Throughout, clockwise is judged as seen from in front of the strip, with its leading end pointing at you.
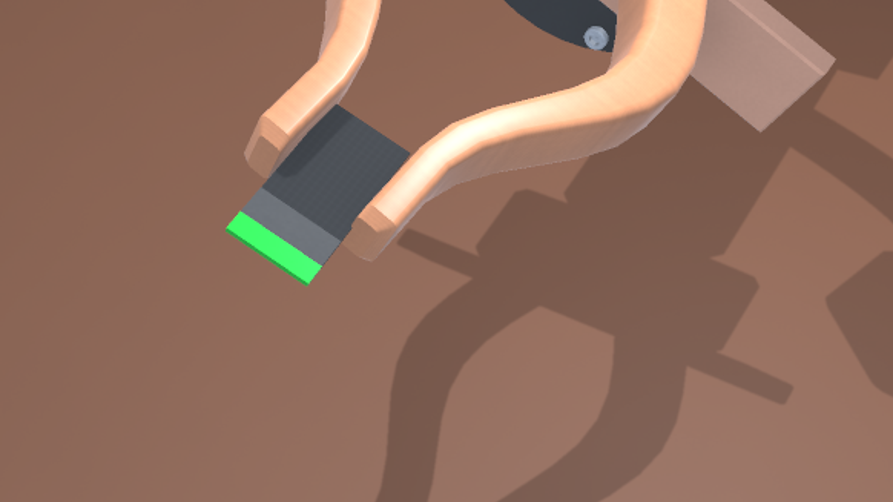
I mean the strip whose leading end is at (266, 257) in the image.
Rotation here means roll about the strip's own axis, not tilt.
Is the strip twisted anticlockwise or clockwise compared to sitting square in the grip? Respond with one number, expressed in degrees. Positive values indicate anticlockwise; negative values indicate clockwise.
5
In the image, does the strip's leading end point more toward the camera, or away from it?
Toward
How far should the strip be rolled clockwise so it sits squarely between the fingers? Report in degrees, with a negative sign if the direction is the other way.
5
